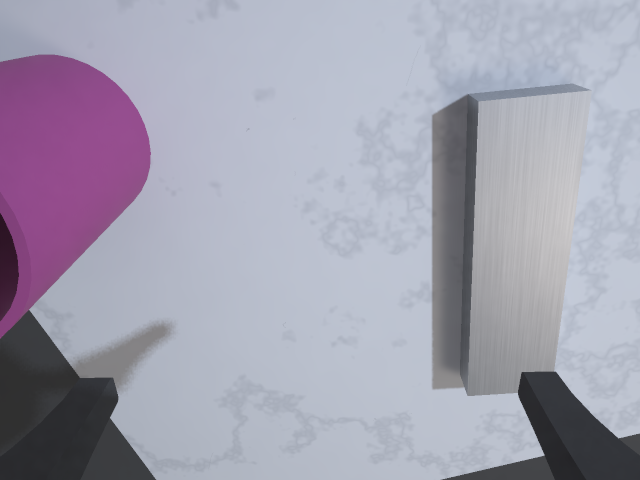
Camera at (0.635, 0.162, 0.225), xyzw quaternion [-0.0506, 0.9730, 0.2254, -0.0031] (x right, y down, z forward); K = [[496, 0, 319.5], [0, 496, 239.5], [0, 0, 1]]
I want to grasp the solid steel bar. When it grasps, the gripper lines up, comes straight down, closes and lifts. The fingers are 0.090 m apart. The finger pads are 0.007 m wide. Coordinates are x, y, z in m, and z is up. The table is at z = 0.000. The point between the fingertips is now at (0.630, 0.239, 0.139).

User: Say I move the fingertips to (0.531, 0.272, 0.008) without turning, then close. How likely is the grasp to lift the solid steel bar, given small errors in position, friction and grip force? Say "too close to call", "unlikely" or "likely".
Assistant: likely

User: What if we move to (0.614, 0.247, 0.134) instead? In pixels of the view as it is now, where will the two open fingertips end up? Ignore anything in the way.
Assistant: (191, 403) and (567, 398)

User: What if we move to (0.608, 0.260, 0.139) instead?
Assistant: (211, 460) and (583, 457)

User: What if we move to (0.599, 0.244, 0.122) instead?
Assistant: (259, 365) and (607, 360)

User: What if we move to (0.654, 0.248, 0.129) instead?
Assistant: (38, 377) and (397, 372)

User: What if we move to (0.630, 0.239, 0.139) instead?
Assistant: (114, 387) and (517, 382)

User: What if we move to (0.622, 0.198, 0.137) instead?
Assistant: (144, 221) and (614, 210)

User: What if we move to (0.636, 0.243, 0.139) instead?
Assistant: (89, 398) and (486, 393)
